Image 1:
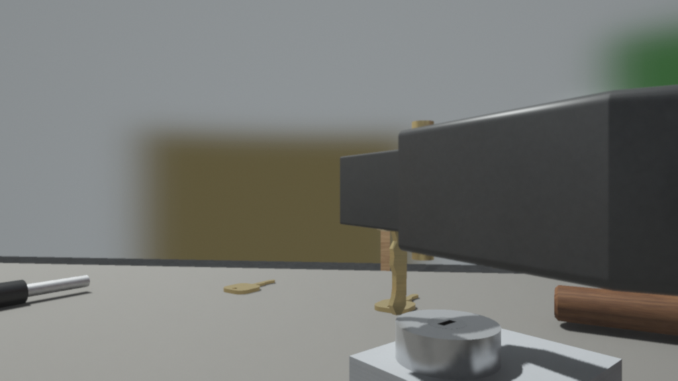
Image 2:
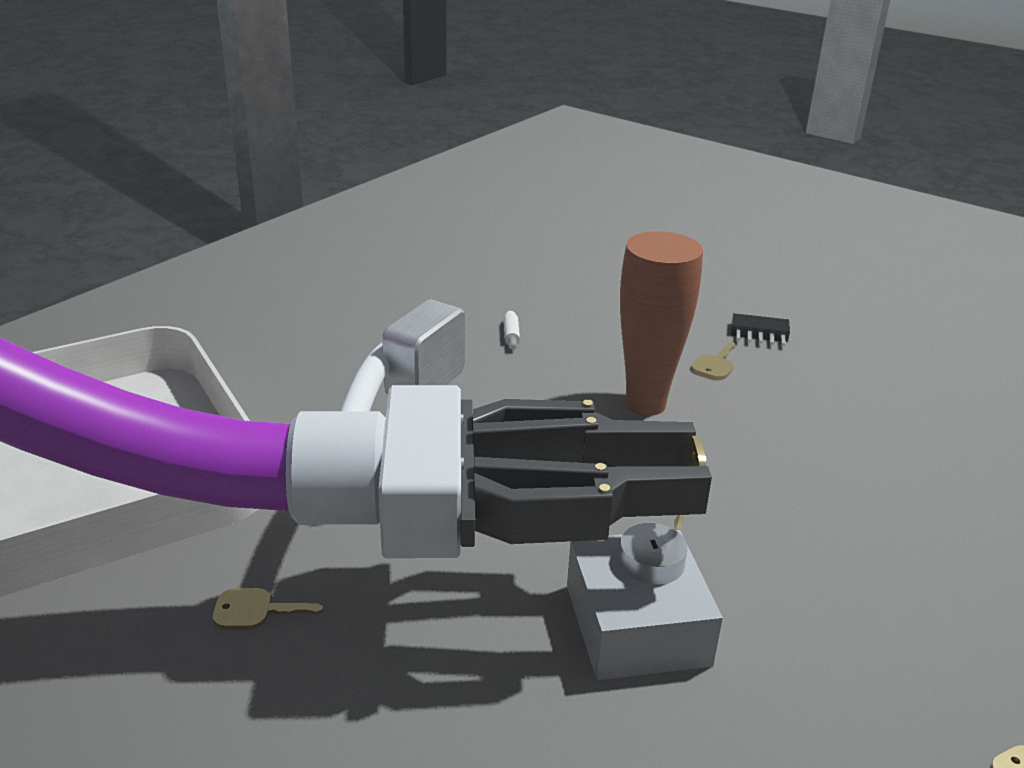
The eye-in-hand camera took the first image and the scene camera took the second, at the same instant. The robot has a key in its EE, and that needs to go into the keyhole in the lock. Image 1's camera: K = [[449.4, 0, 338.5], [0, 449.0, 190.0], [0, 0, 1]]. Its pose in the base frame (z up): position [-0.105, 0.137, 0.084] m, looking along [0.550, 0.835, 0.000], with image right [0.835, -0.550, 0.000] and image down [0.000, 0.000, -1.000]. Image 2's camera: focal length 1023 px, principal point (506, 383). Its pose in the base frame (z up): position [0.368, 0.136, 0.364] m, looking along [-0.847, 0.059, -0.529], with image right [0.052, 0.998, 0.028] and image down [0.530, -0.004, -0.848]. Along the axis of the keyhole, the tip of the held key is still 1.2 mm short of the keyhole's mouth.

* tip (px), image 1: (396, 314)
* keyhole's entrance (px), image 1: (446, 322)
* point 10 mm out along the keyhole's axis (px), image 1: (446, 290)
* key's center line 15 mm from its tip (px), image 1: (397, 267)
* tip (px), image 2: (676, 528)
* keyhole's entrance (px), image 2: (654, 544)
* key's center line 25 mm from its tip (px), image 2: (686, 491)
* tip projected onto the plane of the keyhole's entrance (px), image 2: (675, 530)
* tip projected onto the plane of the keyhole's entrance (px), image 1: (396, 318)

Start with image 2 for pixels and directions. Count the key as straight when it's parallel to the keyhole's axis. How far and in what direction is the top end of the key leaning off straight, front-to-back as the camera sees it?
4° toward the camera

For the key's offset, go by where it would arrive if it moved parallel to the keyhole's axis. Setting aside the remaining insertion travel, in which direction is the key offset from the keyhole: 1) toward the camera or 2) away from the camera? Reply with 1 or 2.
2

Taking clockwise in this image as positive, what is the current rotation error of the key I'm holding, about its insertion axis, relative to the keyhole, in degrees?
+8°

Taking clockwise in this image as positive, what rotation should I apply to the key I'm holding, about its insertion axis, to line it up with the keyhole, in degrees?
-8°

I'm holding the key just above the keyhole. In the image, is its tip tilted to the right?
No

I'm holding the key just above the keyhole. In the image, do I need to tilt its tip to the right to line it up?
Yes

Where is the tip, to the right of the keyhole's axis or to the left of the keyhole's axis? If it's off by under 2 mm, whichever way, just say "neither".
right

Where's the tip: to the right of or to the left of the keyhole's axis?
right

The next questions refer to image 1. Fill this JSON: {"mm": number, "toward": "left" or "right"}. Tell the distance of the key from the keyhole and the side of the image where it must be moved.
{"mm": 15.6, "toward": "right"}

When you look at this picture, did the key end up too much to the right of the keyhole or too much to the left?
left
